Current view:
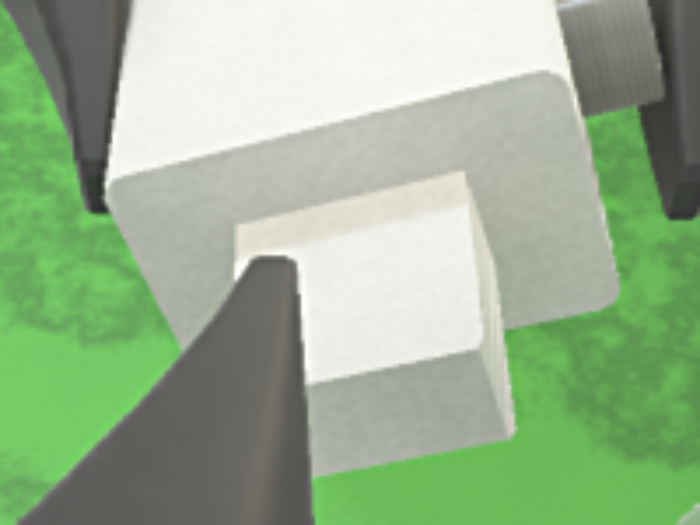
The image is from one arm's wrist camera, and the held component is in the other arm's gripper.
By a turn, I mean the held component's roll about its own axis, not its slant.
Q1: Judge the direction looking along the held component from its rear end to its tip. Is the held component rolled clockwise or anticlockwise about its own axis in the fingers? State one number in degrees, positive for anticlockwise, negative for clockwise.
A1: -19

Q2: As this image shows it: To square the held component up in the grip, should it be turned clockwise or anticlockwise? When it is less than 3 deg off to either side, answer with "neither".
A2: clockwise

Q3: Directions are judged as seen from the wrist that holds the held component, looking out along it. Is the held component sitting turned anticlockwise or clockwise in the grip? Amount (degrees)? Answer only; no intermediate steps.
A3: clockwise, 19 deg

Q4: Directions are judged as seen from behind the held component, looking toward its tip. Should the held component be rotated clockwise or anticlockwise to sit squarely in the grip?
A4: anticlockwise
